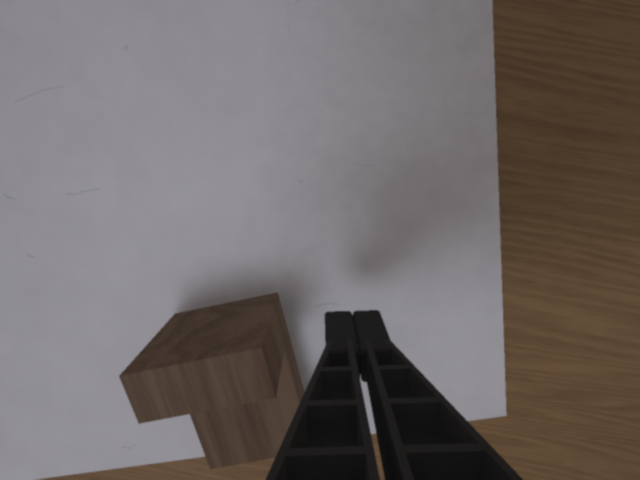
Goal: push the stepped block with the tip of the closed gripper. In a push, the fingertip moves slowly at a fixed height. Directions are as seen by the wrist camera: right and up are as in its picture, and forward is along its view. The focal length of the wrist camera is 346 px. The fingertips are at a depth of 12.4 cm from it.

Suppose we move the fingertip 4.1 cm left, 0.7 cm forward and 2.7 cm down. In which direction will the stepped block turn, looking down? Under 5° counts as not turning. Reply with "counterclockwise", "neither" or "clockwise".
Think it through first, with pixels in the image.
The push goes from (352, 323) to (243, 391).
In the image, it goes mostly left.
The center of mass is at (234, 376). Projected to the push's height, it's at (224, 402).
The push's line passes through the center of mass.
Pushing left, through the center of mass, slides it with almost no turn.
Answer: neither

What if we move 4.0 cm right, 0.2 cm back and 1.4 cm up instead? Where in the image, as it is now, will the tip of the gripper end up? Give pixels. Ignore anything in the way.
(464, 284)

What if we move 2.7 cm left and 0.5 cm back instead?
(275, 327)
